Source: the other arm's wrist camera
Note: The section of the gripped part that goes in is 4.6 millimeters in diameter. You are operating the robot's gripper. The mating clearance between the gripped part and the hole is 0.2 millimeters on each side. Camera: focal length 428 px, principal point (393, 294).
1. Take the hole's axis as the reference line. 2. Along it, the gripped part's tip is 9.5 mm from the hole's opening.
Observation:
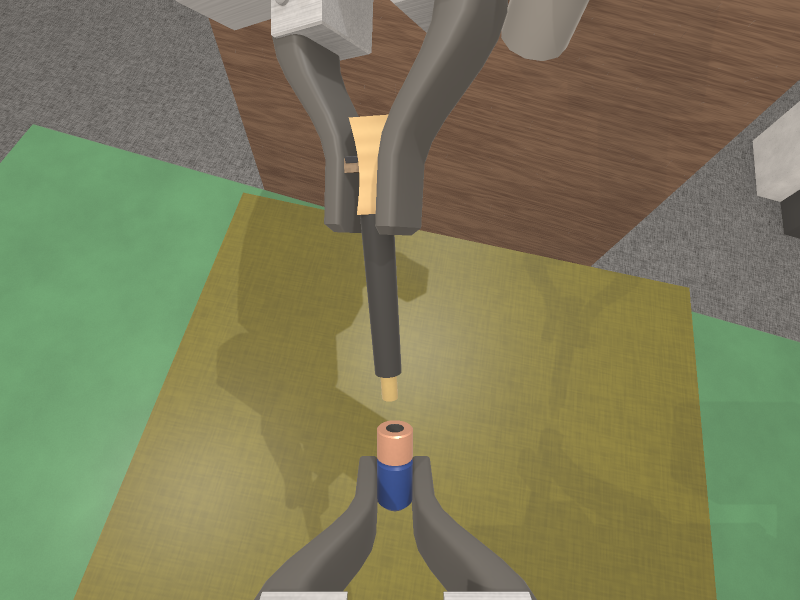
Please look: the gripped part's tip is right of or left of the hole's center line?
Left
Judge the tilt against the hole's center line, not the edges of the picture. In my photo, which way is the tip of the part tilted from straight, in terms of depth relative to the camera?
Away from the camera
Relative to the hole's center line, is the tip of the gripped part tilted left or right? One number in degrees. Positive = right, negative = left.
4
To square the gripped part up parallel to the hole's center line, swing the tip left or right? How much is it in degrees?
Left, 4°
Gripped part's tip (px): (390, 398)
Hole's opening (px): (394, 428)
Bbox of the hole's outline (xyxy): [386, 423, 403, 432]
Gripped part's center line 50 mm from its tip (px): (377, 218)
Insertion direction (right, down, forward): [0.00, 0.99, 0.17]
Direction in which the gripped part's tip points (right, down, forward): [0.07, 0.98, 0.21]
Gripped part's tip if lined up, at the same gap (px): (395, 396)
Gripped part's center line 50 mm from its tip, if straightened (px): (390, 218)
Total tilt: 5°
